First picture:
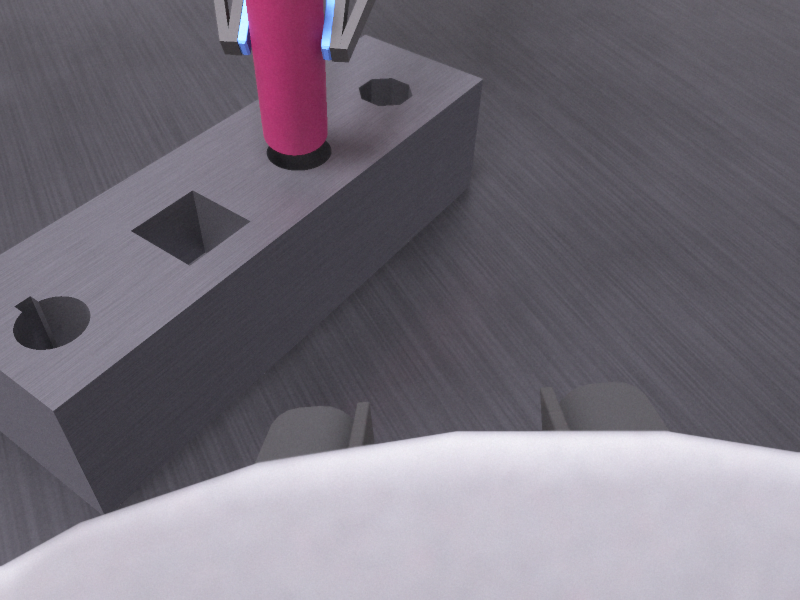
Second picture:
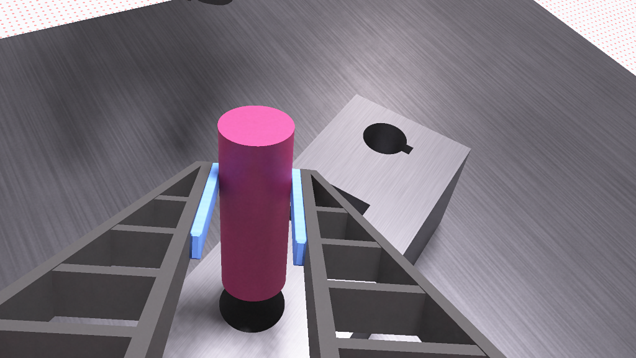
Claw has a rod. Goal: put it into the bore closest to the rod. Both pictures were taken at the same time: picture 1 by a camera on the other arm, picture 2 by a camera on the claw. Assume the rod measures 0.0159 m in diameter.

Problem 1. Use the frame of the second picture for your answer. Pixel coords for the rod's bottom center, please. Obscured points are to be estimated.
(253, 277)
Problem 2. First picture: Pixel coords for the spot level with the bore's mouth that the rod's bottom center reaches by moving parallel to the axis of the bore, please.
(297, 157)
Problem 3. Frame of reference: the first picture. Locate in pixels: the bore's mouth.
(299, 151)
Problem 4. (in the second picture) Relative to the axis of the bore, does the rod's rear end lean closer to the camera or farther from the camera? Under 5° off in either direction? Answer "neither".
farther
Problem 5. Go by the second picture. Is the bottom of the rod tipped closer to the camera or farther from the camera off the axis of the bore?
closer
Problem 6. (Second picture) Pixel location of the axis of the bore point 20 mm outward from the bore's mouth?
(255, 258)
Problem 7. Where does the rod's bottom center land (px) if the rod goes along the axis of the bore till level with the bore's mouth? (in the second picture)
(252, 293)
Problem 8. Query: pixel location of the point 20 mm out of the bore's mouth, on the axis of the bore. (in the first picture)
(294, 81)
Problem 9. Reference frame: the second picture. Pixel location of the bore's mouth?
(252, 303)
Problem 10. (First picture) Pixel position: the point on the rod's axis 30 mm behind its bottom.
(287, 30)
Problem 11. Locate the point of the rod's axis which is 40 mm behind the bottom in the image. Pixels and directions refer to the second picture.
(256, 142)
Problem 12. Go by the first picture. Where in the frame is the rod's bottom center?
(295, 131)
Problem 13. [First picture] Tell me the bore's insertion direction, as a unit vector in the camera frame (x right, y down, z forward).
[-0.03, 0.70, 0.72]
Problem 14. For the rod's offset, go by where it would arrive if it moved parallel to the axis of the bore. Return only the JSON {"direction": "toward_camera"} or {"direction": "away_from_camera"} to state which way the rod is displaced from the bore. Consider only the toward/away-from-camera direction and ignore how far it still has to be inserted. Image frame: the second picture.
{"direction": "away_from_camera"}
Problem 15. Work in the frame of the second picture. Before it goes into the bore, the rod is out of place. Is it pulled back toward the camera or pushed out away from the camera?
Pushed out
